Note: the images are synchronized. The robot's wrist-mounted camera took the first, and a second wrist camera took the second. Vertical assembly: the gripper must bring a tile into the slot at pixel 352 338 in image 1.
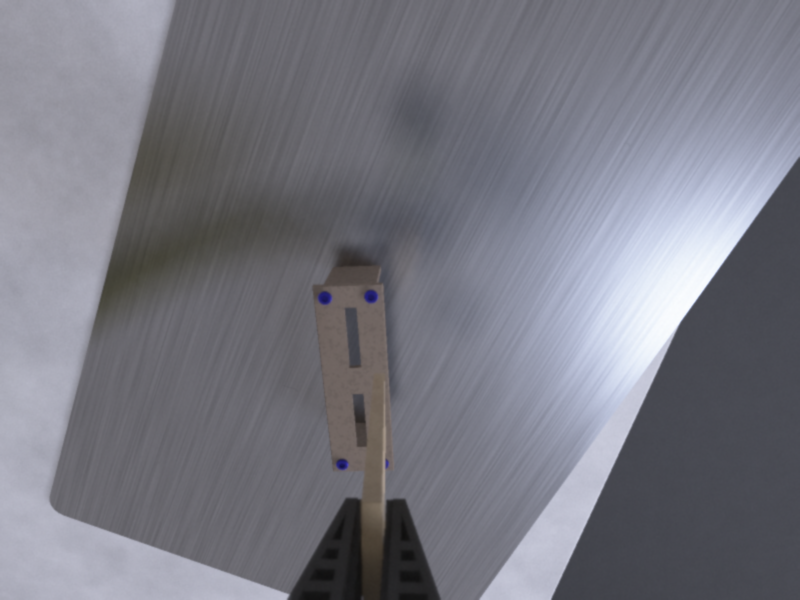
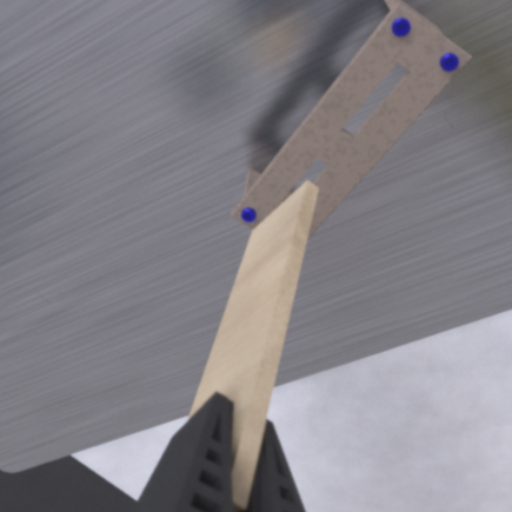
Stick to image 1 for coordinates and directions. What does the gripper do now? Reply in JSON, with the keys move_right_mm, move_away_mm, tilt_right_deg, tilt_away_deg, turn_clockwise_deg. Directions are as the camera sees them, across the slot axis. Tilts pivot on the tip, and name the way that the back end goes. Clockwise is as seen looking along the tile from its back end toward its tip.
{"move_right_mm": -17.3, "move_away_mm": -8.0, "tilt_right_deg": -1, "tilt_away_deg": 12, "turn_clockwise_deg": -2}
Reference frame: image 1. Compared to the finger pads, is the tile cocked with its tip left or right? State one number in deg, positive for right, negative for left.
-2.8
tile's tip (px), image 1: (379, 409)
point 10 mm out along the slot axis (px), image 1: (350, 347)
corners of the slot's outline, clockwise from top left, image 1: (343, 307), (356, 307), (361, 367), (349, 367)
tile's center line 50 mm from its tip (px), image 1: (376, 470)
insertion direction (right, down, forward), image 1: [0.03, -0.35, 0.94]
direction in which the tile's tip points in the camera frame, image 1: [-0.02, -0.15, 0.99]
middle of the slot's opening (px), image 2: (299, 190)
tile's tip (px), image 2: (284, 210)
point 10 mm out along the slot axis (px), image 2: (299, 204)
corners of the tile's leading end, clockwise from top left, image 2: (252, 230), (307, 179), (319, 187), (263, 237)
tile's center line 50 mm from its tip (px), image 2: (246, 340)
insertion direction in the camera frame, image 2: [0.07, -0.48, 0.87]
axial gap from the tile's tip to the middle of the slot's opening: 42.1 mm
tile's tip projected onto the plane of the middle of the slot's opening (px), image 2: (286, 148)
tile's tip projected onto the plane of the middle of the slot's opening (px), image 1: (385, 360)
